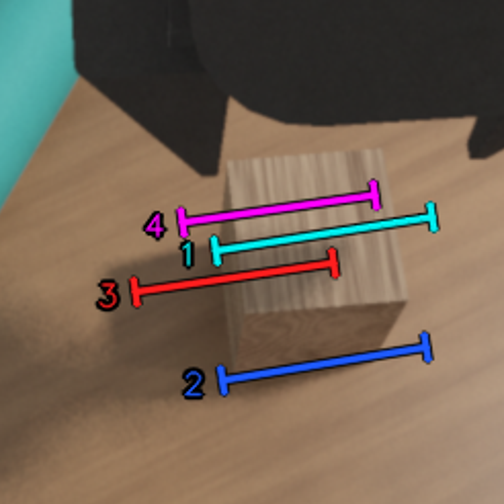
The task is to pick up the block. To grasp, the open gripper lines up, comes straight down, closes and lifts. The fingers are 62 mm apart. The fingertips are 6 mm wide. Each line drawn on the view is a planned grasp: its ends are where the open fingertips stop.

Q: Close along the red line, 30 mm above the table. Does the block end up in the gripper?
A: No
